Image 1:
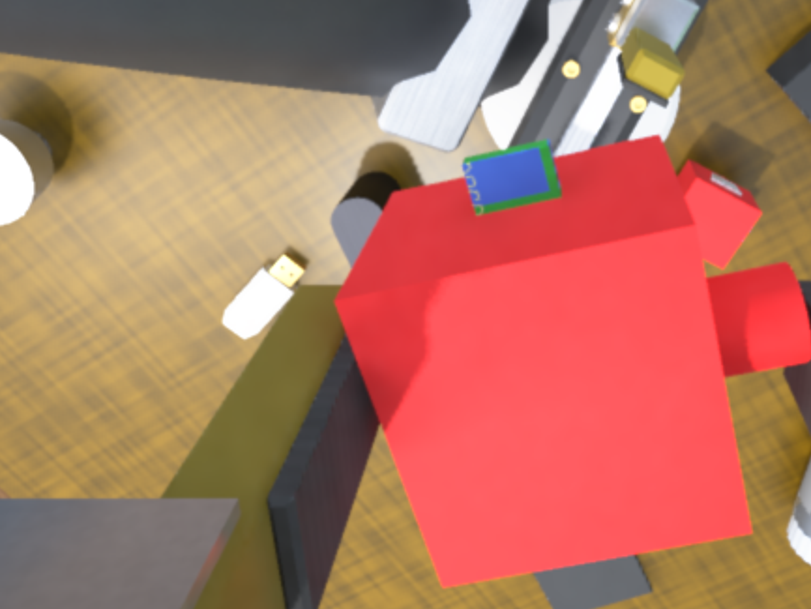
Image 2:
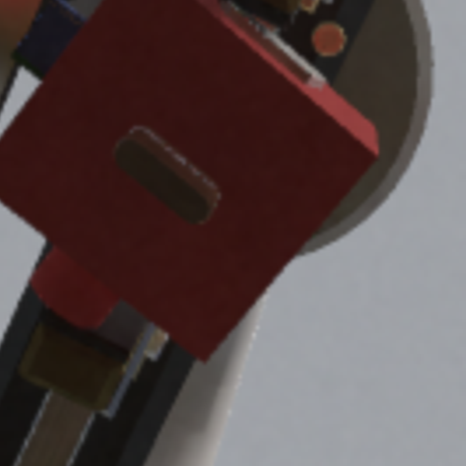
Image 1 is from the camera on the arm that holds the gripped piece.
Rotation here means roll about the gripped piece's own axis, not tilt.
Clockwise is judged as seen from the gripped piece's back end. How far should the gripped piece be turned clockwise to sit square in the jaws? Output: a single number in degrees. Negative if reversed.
13
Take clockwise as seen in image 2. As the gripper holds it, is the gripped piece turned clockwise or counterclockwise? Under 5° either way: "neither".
Clockwise
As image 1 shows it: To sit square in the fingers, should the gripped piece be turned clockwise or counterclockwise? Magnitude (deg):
Clockwise, 13°
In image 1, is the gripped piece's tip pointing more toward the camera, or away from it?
Away
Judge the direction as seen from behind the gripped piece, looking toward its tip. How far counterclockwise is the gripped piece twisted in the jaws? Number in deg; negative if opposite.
13
